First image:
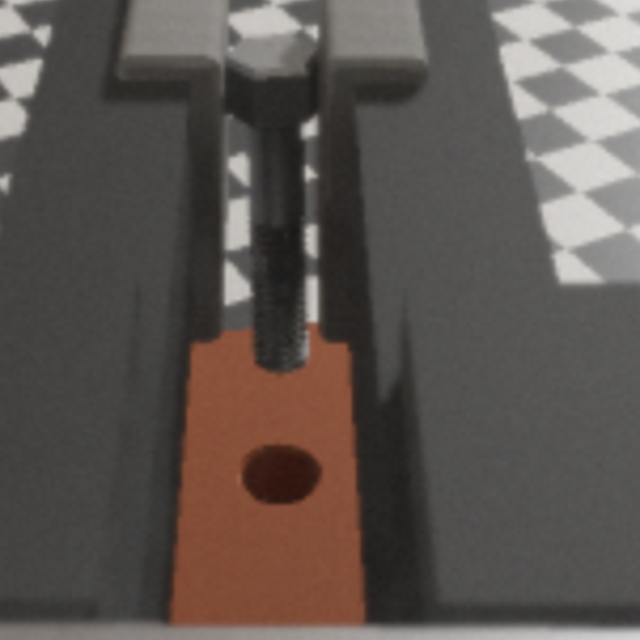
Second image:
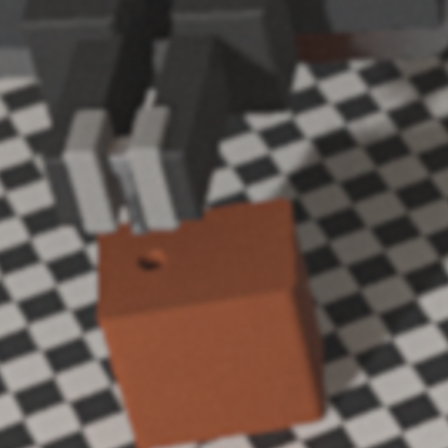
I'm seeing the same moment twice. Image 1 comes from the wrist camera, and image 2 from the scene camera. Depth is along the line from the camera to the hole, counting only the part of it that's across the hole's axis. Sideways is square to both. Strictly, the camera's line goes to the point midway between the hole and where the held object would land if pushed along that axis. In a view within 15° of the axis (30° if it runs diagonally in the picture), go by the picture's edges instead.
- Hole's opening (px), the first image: [279, 473]
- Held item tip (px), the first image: [281, 358]
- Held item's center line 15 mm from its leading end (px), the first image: [275, 163]
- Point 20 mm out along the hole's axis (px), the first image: [282, 232]
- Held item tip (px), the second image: [141, 228]
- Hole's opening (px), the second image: [151, 260]
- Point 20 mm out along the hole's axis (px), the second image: [131, 187]
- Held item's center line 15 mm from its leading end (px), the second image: [127, 176]
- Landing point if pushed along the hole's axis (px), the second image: [151, 262]
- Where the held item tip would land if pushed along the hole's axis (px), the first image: [279, 468]

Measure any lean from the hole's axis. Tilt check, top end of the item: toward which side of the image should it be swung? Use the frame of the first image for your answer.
Right

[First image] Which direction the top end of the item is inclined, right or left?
It is inclined to the left.

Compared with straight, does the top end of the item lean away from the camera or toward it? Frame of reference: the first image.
away

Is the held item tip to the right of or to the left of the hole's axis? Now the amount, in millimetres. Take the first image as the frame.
0 mm
